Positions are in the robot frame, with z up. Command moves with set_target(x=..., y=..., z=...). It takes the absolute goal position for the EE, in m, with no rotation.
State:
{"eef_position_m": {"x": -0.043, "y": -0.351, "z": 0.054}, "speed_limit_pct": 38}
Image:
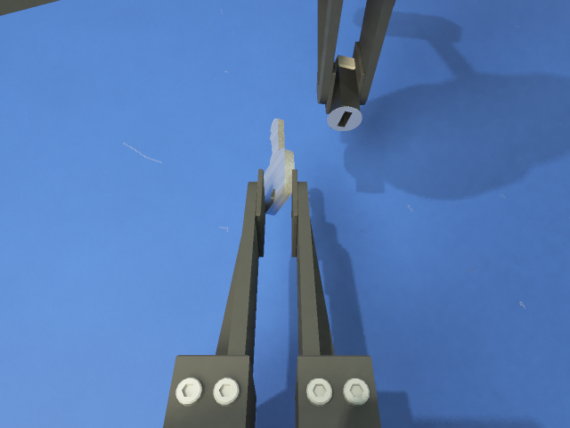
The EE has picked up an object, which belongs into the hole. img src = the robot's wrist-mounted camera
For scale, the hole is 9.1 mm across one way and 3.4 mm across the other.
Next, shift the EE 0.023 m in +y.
set_target(x=-0.043, y=-0.328, z=0.054)
